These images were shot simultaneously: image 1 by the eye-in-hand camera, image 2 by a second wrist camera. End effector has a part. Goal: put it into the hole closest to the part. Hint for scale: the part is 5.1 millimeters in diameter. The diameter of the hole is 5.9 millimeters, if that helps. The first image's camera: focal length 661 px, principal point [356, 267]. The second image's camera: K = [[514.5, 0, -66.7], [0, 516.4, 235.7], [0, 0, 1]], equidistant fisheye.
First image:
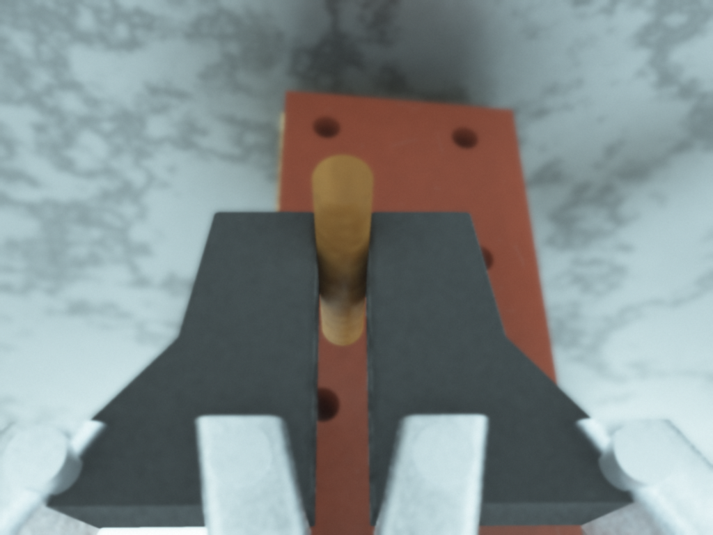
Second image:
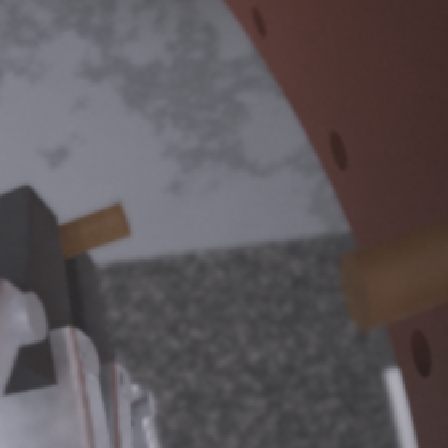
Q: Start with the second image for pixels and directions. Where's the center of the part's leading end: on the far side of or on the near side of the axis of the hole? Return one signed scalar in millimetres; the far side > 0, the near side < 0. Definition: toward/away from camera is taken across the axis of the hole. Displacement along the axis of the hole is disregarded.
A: -0.1
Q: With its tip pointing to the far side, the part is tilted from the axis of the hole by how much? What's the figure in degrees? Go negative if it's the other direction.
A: -5.0
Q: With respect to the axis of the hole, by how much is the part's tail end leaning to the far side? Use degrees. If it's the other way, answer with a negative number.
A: 5.0
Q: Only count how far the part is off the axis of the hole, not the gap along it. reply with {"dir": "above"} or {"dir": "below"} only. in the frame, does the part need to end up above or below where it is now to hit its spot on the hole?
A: {"dir": "above"}
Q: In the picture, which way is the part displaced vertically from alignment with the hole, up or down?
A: Down
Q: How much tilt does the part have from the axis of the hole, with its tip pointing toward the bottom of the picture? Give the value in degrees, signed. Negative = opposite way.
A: -3.7
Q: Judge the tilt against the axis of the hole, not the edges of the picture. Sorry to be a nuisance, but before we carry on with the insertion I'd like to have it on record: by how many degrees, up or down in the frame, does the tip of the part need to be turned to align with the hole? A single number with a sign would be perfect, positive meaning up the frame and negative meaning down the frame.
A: -3.7°
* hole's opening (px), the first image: [322, 404]
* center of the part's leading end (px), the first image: [342, 326]
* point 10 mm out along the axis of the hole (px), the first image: [327, 384]
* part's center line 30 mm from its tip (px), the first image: [342, 180]
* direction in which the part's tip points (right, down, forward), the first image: [-0.02, 0.48, 0.88]
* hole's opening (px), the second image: [338, 150]
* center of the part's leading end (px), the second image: [125, 219]
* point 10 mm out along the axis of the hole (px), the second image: [278, 169]
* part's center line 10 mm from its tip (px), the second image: [62, 241]
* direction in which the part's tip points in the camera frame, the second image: [0.81, -0.32, -0.49]
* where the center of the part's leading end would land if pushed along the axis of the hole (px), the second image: [340, 155]
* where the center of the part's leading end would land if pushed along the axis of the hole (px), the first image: [320, 408]
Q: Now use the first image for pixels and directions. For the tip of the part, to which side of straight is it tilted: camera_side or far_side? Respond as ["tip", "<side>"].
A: ["tip", "far_side"]
